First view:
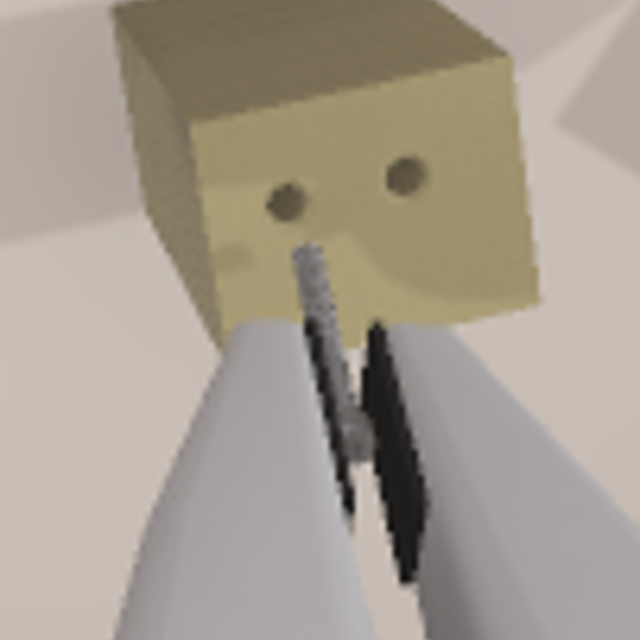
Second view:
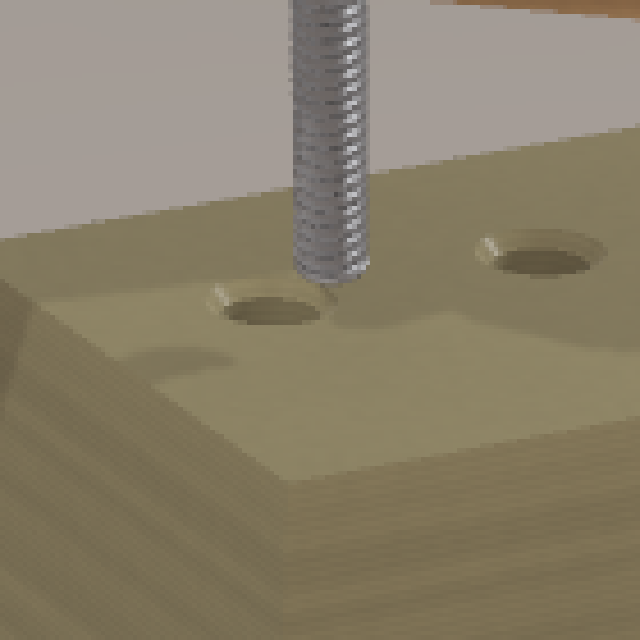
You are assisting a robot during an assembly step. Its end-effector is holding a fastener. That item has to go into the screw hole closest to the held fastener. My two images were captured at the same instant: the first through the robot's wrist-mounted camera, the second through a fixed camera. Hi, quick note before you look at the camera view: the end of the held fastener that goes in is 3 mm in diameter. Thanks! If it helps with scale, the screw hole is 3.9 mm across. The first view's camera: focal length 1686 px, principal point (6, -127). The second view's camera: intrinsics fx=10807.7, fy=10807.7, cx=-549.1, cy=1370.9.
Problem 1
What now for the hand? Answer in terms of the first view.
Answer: Tilt the fastener's tail end 7.6° to the right and 16.4° toward the top of the picture, pivoting on its leading end. Shift the fastener 1.1 mm to the left and 3.7 mm toward the top of the picture. Then slide it straight in.

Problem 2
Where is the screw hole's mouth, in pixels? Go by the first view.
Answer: (288, 206)

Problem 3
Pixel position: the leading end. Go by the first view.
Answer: (306, 253)

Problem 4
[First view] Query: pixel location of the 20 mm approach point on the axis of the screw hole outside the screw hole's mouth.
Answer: (354, 296)

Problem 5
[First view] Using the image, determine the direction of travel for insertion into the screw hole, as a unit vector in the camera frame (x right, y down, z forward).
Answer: [-0.12, -0.19, 0.97]

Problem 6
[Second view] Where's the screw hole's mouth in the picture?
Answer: (271, 300)

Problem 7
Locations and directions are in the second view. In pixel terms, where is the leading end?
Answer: (331, 263)

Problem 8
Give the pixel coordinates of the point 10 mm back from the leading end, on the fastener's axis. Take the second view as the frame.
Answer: (329, 57)

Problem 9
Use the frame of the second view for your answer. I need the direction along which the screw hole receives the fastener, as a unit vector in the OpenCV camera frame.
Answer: [0.01, 0.89, 0.46]

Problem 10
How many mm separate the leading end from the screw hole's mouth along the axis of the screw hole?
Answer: 2.8 mm

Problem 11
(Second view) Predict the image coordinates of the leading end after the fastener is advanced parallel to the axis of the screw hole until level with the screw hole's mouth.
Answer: (328, 332)

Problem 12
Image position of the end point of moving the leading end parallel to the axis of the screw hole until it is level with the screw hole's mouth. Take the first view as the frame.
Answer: (298, 241)
